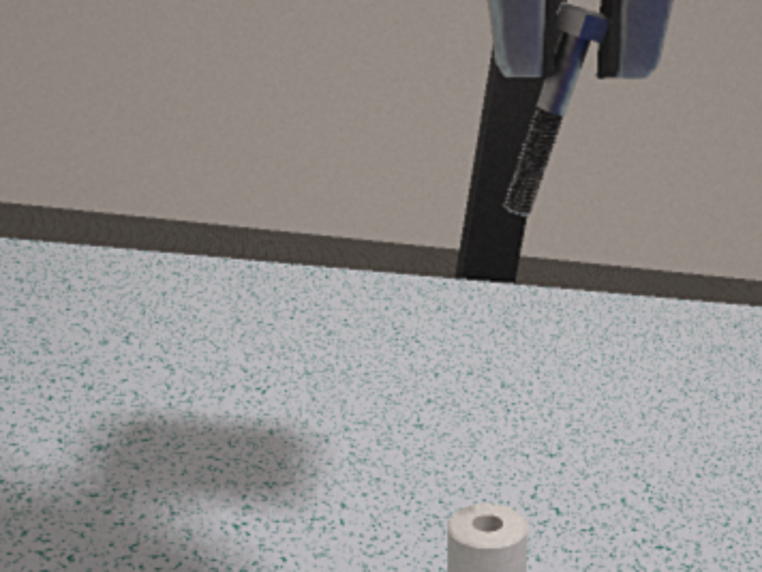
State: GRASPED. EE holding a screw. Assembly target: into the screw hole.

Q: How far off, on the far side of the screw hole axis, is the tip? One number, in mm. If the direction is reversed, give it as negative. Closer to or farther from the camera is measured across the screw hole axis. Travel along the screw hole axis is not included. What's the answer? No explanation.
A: -1.4

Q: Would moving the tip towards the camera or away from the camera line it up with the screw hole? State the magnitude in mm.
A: away, 1.4 mm

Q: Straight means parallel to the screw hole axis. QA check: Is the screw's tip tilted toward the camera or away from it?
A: The tip is tilted 9° away from the camera.

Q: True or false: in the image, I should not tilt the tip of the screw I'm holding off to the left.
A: True

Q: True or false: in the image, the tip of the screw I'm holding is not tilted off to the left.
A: False

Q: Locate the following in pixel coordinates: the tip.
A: (516, 209)

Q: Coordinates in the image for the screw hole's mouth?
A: (487, 523)

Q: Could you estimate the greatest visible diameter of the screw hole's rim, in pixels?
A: 31 px

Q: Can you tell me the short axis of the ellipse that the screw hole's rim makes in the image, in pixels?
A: 17 px

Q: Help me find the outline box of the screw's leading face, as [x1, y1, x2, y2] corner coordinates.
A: [503, 203, 530, 216]

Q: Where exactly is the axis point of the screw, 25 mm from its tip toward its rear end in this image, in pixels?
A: (580, 25)

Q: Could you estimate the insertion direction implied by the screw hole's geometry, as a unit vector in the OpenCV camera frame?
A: [-0.01, 0.97, 0.24]

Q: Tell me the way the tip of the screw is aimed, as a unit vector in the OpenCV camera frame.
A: [-0.29, 0.88, 0.38]

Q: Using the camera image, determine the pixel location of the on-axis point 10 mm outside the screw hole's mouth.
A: (488, 463)

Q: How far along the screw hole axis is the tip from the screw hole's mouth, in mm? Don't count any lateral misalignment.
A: 48.6 mm

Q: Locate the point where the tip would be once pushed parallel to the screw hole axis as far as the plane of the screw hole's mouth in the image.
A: (508, 529)
